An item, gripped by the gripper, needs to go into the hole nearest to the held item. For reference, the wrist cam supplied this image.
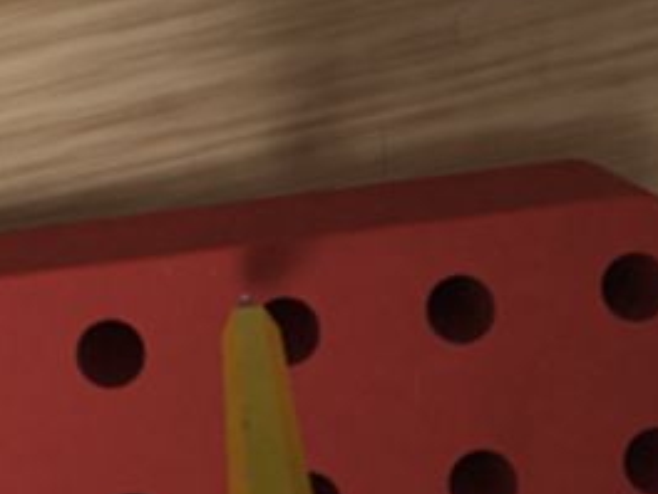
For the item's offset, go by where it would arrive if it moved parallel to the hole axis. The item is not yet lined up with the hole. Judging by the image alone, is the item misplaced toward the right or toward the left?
Toward the left
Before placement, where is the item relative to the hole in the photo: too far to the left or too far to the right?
It's too far to the left.
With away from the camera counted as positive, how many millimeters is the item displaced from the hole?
-9.4 mm
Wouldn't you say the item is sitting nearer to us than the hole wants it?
Yes
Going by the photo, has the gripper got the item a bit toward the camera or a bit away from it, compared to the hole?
A bit toward the camera, 9.4 mm.
